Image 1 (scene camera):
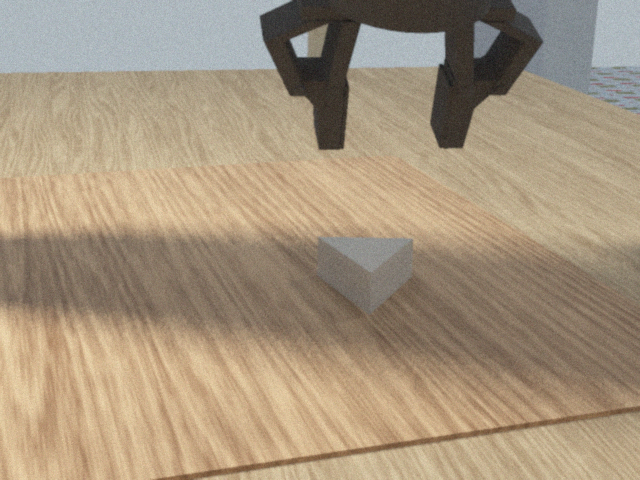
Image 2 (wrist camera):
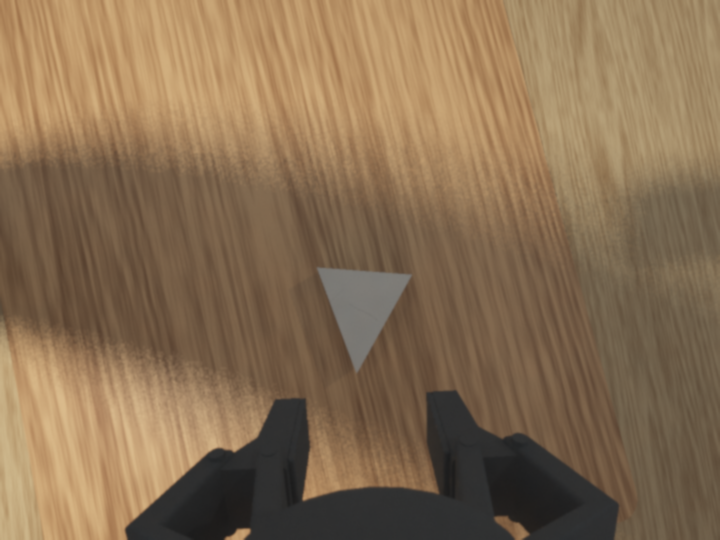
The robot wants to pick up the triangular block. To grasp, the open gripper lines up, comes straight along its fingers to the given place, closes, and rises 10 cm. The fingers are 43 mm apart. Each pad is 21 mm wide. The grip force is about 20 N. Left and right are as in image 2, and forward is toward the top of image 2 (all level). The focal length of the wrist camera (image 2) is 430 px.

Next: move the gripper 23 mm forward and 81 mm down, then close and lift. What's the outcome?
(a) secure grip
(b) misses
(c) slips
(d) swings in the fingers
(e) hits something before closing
a
